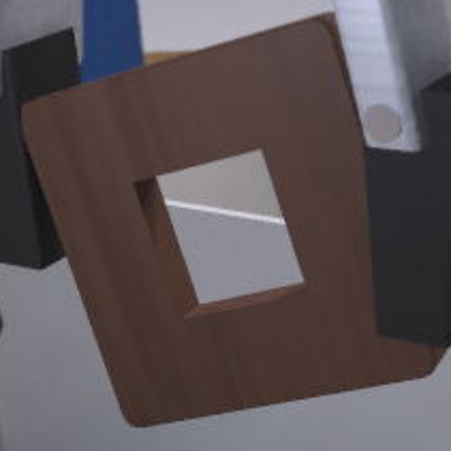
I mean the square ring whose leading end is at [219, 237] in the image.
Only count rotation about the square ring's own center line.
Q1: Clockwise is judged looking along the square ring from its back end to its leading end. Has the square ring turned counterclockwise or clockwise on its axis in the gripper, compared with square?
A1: clockwise
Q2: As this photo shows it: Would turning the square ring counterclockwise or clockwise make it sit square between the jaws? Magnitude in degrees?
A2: clockwise, 17 degrees
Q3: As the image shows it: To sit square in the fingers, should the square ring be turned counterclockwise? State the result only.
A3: no
